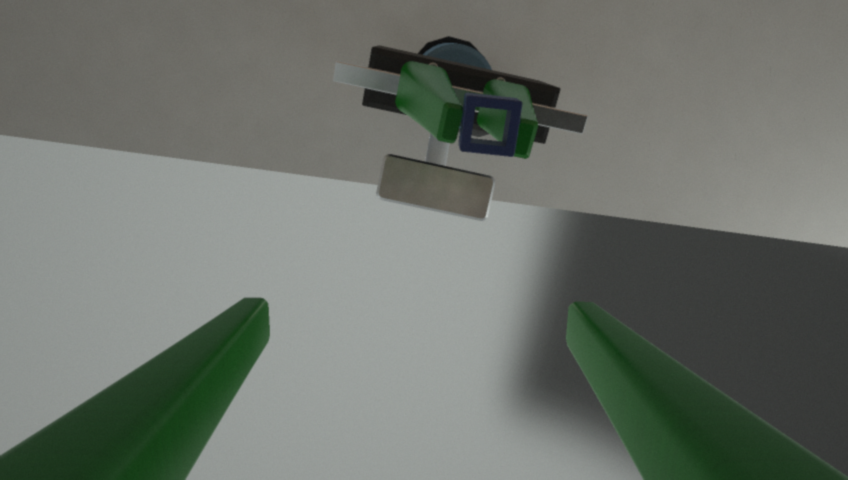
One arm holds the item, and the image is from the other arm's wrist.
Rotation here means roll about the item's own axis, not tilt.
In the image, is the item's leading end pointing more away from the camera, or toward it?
Toward
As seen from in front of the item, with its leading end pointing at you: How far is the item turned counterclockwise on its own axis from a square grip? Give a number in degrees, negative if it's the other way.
+6
